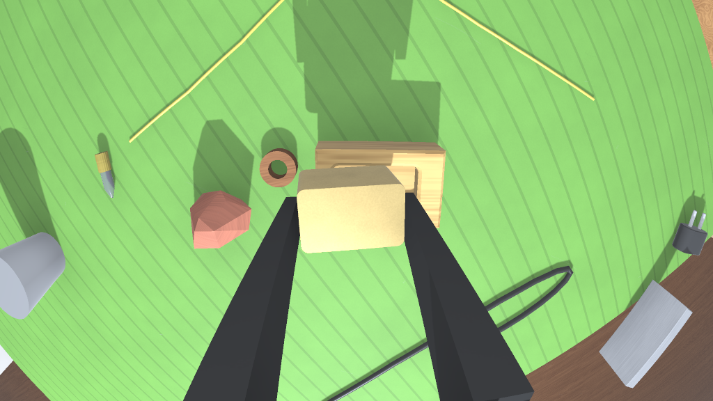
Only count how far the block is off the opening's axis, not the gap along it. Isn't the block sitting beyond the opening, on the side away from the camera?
No

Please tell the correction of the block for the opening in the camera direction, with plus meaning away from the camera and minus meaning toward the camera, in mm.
+5 mm

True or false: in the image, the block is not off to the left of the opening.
False

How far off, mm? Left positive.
17 mm

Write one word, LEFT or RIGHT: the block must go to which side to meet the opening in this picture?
RIGHT

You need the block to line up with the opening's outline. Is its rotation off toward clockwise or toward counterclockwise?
It's off toward counterclockwise.

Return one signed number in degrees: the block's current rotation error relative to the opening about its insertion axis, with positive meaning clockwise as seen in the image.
-2

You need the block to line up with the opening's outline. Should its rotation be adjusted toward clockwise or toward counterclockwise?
It should be adjusted toward clockwise.

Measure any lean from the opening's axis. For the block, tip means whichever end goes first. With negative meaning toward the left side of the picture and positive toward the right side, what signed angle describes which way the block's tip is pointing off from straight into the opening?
-5°

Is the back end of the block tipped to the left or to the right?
right

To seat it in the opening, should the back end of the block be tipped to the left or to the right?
left
